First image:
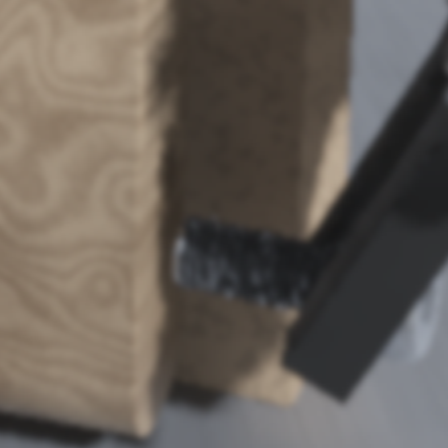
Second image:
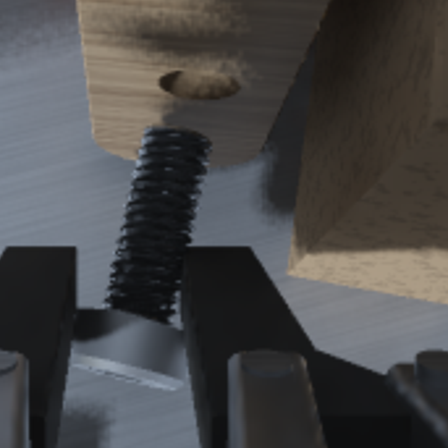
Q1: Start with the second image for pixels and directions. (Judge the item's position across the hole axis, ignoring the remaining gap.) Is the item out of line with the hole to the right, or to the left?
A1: left

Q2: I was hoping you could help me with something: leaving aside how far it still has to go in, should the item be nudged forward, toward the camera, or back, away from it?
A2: forward

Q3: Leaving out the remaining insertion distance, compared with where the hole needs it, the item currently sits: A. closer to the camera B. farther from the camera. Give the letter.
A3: B

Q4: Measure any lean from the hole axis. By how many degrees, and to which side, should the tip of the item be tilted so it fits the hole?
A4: 8° to the left
